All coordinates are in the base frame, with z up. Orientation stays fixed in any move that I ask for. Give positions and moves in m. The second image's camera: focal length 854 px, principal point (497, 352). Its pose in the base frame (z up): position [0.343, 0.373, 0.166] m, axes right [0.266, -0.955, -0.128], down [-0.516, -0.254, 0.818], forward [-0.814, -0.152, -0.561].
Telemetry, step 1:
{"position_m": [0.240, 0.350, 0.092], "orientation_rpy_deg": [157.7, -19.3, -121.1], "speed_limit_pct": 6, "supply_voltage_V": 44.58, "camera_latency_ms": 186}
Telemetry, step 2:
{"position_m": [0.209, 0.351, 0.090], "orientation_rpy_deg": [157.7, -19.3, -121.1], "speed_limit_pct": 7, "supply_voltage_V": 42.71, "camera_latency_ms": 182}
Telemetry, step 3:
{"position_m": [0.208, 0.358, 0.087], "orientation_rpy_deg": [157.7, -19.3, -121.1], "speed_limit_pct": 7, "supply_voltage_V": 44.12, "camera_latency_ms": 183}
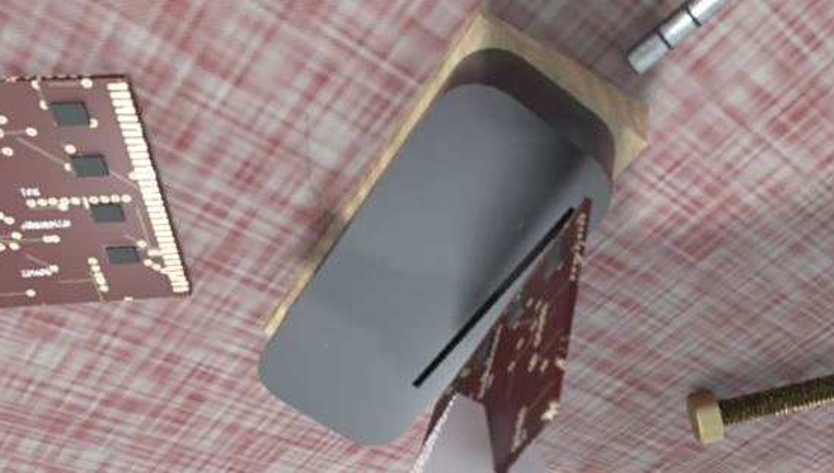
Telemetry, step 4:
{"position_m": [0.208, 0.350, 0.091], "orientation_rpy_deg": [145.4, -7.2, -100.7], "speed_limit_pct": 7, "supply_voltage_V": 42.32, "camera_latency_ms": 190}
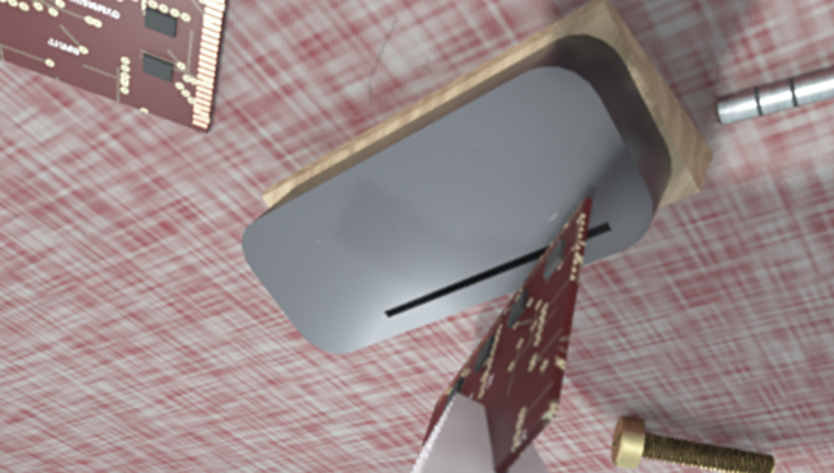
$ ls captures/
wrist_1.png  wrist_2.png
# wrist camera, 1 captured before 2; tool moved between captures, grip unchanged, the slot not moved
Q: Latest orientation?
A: [145.4, -7.2, -100.7]
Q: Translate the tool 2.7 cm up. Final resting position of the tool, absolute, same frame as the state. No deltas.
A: [0.208, 0.350, 0.118]
